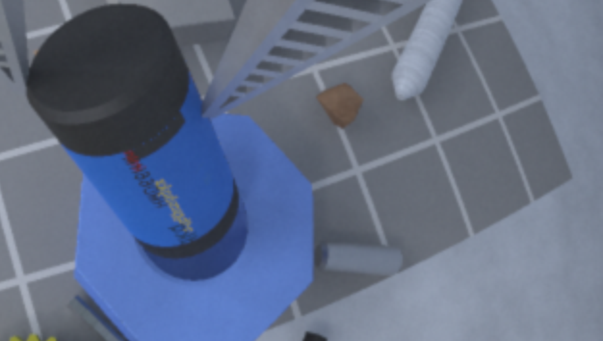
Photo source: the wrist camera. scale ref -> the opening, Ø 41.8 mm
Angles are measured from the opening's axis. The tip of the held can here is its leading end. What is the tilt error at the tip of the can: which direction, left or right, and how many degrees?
Right, 25.7°
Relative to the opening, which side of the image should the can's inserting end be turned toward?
Left
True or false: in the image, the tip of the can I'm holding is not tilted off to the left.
True
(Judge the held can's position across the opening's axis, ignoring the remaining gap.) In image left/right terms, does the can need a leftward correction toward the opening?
No
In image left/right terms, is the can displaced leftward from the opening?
Yes
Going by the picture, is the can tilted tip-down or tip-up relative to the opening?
tip-down
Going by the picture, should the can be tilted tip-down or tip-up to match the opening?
tip-up
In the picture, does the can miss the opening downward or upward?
It misses upward in the picture.
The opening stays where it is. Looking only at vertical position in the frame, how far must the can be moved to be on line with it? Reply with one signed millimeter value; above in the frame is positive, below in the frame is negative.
-3 mm
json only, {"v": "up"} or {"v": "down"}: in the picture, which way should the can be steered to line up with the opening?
{"v": "down"}
